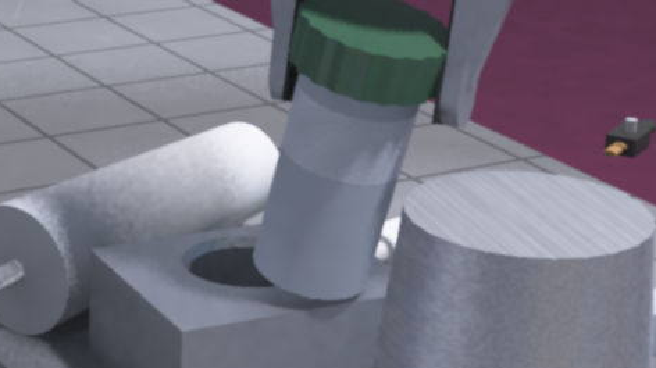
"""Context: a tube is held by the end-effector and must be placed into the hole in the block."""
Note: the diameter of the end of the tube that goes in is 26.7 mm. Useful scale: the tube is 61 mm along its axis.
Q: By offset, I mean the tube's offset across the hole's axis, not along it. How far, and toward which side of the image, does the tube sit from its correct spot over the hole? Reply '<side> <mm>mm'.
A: right 14.0mm

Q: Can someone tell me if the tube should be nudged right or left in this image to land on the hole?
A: It should be nudged left.

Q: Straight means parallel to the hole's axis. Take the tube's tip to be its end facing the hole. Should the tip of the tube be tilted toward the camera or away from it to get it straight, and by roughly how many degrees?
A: Toward the camera, 8°

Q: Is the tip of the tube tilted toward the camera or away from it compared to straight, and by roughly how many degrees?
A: Away from the camera, 8°

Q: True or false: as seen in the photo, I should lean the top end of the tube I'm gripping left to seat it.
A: True

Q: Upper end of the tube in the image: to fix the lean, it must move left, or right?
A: left

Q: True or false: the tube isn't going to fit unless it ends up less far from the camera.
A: False
